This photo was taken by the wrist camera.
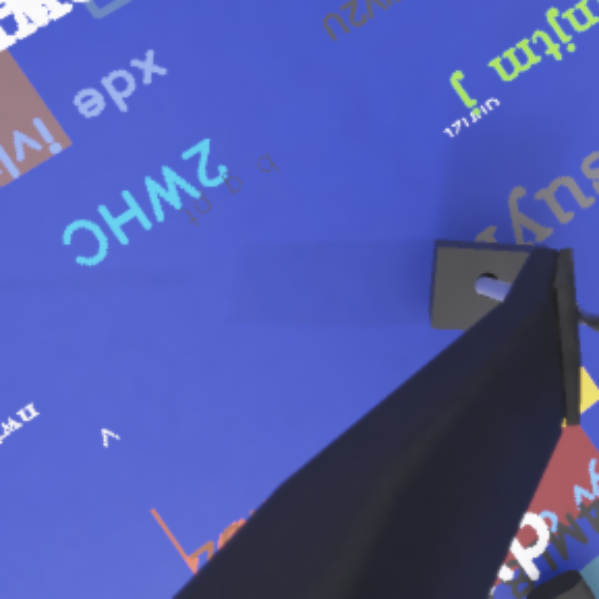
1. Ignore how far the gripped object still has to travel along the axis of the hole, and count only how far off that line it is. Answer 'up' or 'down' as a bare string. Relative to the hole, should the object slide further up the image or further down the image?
down
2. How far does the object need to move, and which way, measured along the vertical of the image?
1.4 mm toward the bottom
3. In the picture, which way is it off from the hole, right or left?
left
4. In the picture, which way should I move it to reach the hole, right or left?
right
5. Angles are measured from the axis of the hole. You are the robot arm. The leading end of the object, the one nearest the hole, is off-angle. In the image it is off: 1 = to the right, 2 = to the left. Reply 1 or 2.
2
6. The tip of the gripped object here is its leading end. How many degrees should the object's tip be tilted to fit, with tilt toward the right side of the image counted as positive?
19°
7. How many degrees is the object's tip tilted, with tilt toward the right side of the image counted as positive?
-19°
